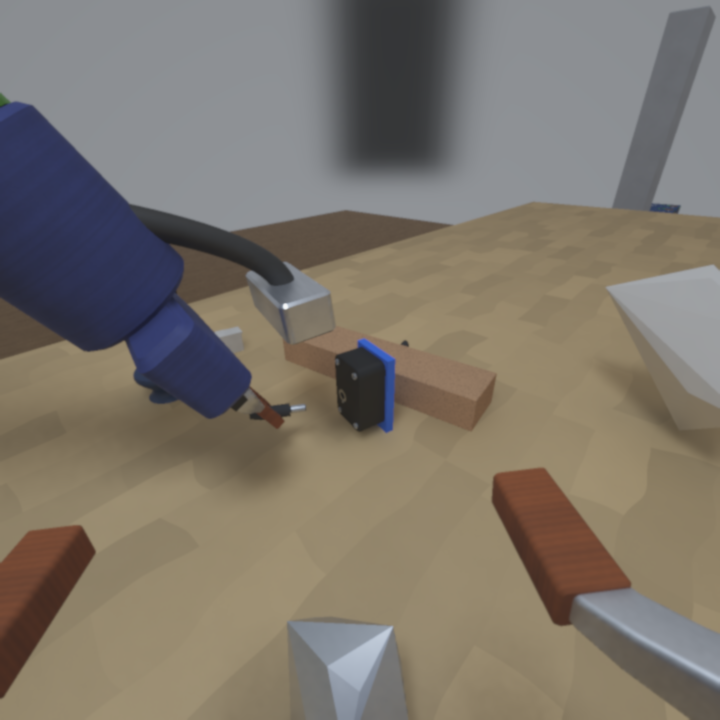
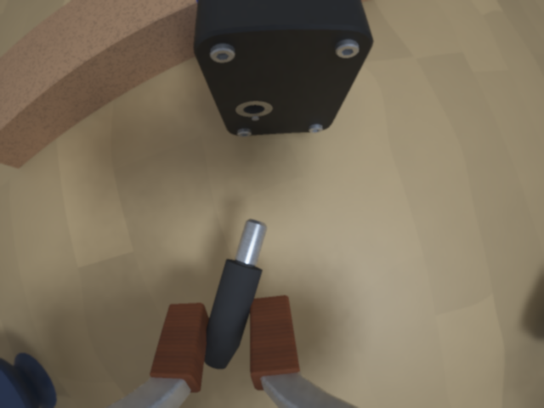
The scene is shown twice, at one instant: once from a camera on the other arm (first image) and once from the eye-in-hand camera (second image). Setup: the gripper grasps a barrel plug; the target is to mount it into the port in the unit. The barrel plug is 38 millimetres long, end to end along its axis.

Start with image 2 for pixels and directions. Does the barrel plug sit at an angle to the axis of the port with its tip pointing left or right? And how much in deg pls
Right, 21°
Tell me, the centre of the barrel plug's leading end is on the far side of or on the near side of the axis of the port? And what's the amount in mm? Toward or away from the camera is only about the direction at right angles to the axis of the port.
Near side, 1.1 mm
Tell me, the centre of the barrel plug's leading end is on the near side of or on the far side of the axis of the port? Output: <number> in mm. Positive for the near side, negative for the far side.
1.1
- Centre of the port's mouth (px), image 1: (342, 395)
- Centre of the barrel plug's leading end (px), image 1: (306, 407)
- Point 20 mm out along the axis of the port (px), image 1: (318, 404)
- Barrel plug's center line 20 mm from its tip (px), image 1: (277, 411)
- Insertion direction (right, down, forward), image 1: [0.84, -0.29, 0.46]
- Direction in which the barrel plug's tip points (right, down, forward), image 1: [0.98, -0.11, 0.19]
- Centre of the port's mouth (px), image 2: (254, 109)
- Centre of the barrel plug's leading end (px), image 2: (257, 221)
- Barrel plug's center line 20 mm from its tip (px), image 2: (234, 299)
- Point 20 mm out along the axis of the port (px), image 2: (258, 183)
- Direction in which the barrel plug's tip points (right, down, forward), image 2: [0.29, -0.95, 0.12]
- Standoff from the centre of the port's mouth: 29.4 mm
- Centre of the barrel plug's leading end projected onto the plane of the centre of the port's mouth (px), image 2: (251, 107)
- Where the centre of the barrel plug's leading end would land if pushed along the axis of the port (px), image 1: (342, 393)
